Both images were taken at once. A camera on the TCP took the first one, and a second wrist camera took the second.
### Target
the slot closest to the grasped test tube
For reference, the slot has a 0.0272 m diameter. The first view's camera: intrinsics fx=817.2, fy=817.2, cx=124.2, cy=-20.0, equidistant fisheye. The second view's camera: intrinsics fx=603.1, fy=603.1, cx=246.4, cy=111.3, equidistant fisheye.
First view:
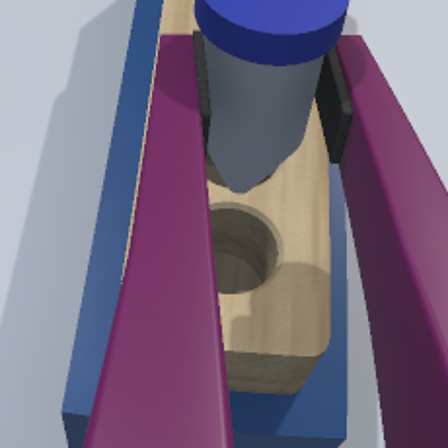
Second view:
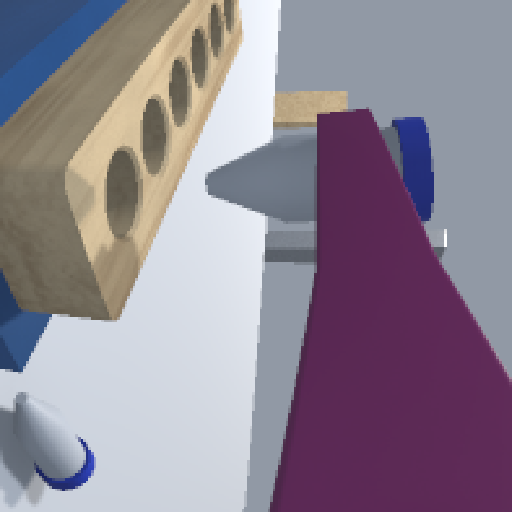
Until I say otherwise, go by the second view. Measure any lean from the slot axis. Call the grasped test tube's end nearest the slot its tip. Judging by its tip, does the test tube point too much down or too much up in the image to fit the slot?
down
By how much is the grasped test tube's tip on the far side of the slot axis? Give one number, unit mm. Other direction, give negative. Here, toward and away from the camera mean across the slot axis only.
3
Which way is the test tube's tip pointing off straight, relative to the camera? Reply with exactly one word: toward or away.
toward
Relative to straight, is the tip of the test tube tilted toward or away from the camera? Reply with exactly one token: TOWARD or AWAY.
TOWARD
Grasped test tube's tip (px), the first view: (239, 183)
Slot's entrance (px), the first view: (229, 247)
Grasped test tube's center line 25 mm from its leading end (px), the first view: (251, 116)
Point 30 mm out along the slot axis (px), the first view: (244, 189)
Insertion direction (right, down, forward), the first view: [-0.01, 0.73, 0.68]
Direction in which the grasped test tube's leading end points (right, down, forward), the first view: [-0.01, 0.79, 0.62]
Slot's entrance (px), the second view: (125, 193)
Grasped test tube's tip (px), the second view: (208, 183)
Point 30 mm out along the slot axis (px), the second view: (220, 195)
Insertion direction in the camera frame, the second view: [-0.98, 0.02, 0.20]
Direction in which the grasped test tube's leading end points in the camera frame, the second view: [-0.99, 0.08, 0.13]
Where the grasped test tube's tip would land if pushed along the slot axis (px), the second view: (129, 183)
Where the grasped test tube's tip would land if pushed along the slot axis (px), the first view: (227, 233)
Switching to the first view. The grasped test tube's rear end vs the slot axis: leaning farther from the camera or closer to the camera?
Farther
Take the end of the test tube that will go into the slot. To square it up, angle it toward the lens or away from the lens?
Away from the lens
